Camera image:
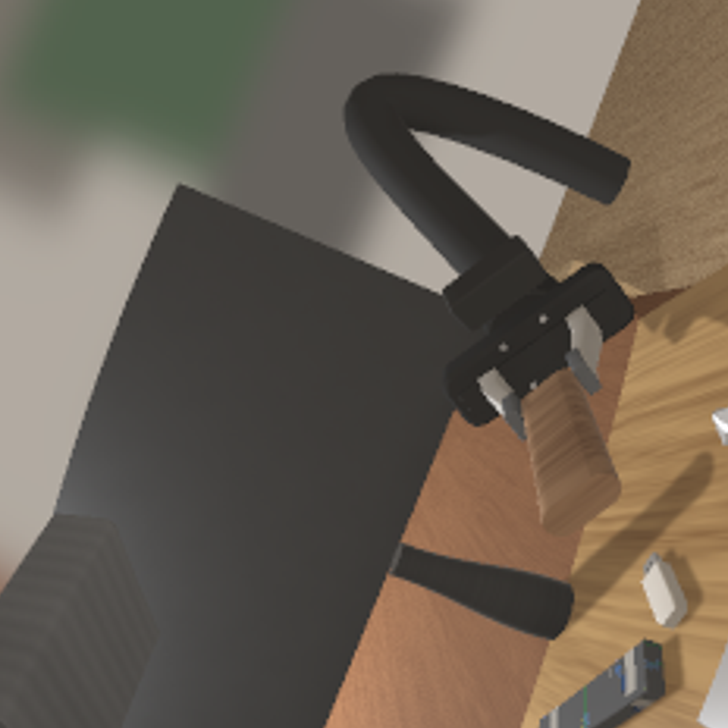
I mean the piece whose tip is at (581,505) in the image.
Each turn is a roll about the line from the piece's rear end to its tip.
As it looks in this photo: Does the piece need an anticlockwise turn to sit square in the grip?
No
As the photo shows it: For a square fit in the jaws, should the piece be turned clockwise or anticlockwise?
Clockwise
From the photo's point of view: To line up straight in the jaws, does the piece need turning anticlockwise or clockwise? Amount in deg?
5° clockwise
